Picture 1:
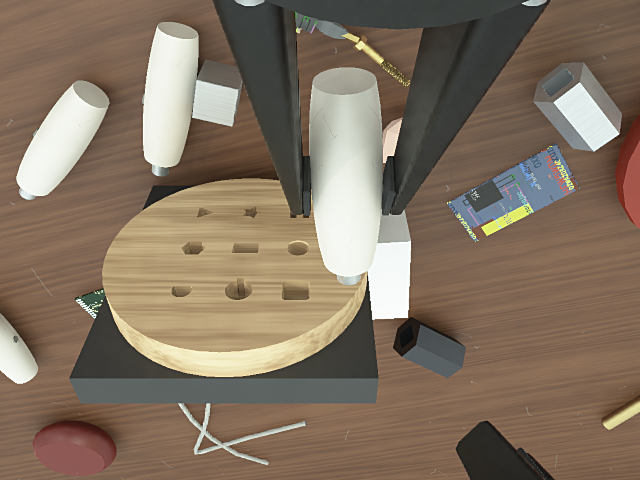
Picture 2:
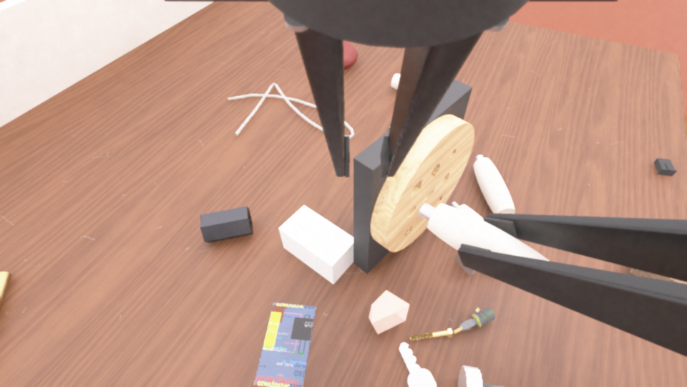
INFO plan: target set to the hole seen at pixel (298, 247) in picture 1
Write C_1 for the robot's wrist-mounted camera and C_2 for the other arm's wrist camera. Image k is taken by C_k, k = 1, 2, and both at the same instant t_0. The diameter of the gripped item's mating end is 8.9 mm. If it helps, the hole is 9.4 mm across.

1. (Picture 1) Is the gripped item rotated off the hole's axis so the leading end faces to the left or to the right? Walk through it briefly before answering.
Leading end at (348, 277)
50 mm back along its center line: (346, 162)
If it were straight, that would be at (354, 159)
The difference has a component of 8.1 px to the left
At about 3.22 px/mm, that's 8.1 / 3.22 = 2.5 mm
Its back end leans asin(2.5 / 50) = 3° that way, so its leading end points to the right
Final answer: Right
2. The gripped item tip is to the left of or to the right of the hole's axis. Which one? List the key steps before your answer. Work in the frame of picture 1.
Leading end at (348, 277), hole at (298, 247)
Gap along the axis ≈ 17.4 mm
Pushed straight in, it lands at (347, 309)
Its miss has a component of 49.0 px to the right
Scale that way ≈ 2.39 px/mm
Offset = 49.0 / 2.39 = 20.5 mm
Final answer: Right
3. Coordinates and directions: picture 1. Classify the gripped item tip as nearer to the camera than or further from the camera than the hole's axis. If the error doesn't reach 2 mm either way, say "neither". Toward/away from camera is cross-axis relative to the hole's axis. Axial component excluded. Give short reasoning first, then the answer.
Picture 1: leading end at (348, 277), hole at (298, 247)
Picture 2: leading end at (422, 209), hole at (412, 211)
Let g be the gap along the axis, d the offset away from picture 1's camera, and s the offset to the right in picture 1
s ≈ 20.5 mm
In picture 1 it looks -11.5 mm out along the axis: 0.77 g + 0.64 d - 0.04 s = -11.5
In picture 2 it looks -4.9 mm across the axis (down is positive): 0.58 d + 0.82 s = -4.9
Solving: g = 17.2 mm, d = -37.4 mm
Final answer: Nearer
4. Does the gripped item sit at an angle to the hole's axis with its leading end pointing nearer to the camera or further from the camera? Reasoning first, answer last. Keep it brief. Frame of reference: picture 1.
If it were straight, the gripped item would be seen about 47° from end-on
It's seen about 45° from end-on
Its back end leans 47 - 45 = 2° nearer to the camera, so its leading end points further from the camera
Final answer: Further
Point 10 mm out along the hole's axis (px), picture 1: (297, 230)
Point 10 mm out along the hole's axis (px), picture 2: (423, 218)
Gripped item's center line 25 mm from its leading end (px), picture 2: (458, 229)
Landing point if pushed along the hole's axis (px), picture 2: (400, 194)
